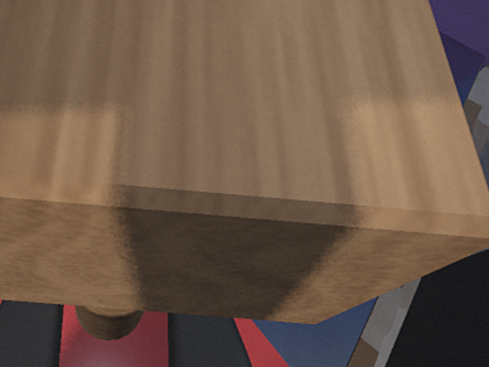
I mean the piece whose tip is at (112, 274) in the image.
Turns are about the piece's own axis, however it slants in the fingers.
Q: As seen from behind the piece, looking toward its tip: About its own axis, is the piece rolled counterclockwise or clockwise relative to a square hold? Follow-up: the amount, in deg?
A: Clockwise, 3 degrees

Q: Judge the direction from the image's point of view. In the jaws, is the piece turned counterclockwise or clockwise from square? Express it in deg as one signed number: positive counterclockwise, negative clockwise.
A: -3

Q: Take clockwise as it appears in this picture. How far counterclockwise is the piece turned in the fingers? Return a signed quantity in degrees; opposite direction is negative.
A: -3

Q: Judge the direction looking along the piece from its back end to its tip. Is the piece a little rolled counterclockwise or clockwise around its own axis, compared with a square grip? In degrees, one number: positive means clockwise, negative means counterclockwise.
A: 3
